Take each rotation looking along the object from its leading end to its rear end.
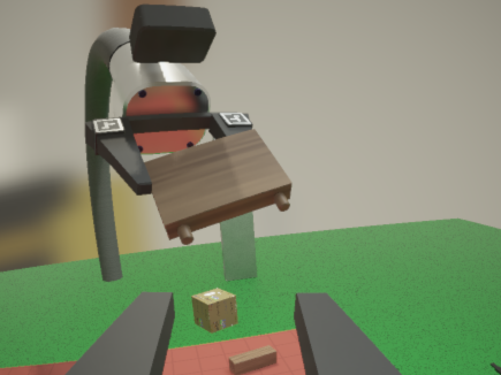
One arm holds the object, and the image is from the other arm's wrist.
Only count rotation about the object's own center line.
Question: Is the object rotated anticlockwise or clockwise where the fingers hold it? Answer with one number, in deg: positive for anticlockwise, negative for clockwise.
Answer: +16
